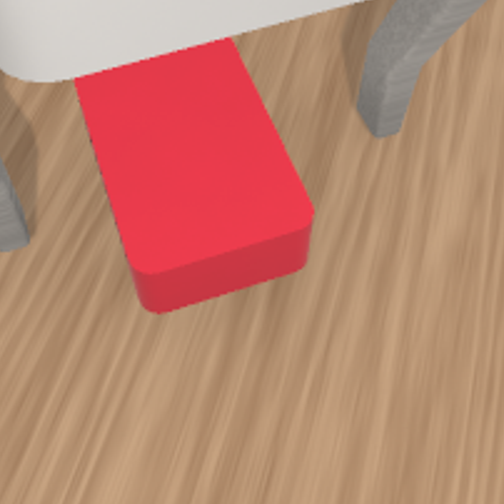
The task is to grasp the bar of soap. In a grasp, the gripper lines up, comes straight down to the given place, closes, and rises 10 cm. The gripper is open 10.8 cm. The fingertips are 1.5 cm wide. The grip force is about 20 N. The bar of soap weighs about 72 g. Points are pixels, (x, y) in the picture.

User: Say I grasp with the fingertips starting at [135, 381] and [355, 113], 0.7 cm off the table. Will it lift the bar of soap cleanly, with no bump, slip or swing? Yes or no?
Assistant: No
